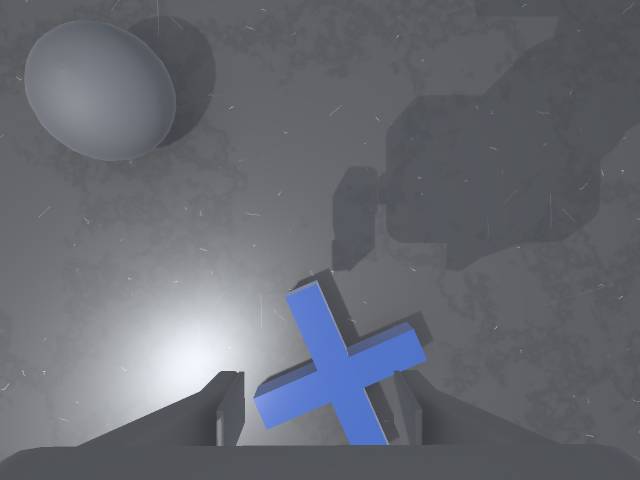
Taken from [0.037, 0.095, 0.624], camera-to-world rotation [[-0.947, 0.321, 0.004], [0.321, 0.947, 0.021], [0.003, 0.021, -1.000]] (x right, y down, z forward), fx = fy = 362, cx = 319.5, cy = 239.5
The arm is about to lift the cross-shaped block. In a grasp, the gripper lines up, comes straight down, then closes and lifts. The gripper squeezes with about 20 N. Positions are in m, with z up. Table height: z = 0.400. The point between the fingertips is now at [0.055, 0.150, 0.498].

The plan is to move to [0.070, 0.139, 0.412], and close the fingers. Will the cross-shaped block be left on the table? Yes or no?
Yes
